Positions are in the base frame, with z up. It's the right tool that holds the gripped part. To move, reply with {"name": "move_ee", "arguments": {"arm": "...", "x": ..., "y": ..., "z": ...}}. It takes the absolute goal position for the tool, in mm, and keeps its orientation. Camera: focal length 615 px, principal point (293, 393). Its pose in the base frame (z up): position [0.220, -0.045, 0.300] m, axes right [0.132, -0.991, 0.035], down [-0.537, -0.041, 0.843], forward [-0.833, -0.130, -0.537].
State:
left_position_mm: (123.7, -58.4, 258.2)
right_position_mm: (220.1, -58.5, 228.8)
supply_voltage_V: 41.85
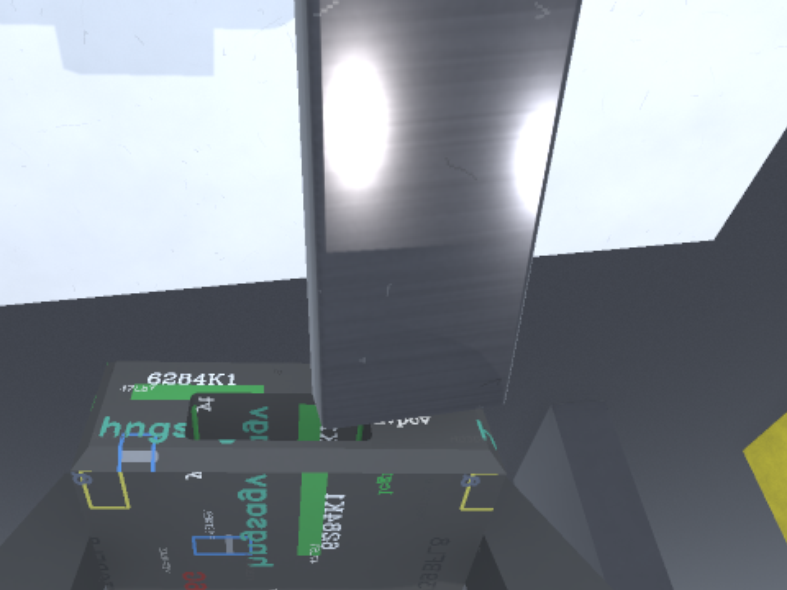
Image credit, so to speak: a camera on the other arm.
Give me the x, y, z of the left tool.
(123.7, -58.4, 258.2)
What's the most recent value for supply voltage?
41.85 V
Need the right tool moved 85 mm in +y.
{"name": "move_ee", "arguments": {"arm": "right", "x": 220.1, "y": 26.5, "z": 228.8}}
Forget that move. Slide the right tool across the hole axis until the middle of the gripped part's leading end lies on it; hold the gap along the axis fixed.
{"name": "move_ee", "arguments": {"arm": "right", "x": 218.6, "y": -41.3, "z": 229.0}}
